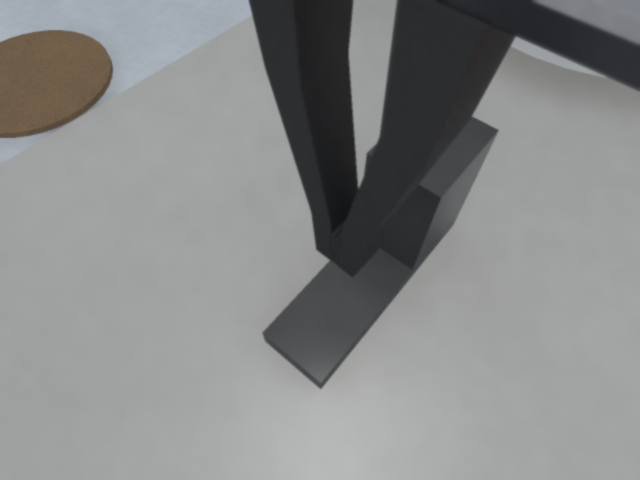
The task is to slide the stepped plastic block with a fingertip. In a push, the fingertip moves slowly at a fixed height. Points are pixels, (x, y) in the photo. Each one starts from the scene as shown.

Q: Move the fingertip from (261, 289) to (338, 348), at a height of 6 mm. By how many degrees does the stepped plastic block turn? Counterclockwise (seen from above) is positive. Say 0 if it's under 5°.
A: 30

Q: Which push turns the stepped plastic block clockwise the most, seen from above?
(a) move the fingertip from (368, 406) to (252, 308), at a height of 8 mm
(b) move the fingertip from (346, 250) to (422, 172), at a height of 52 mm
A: (a)
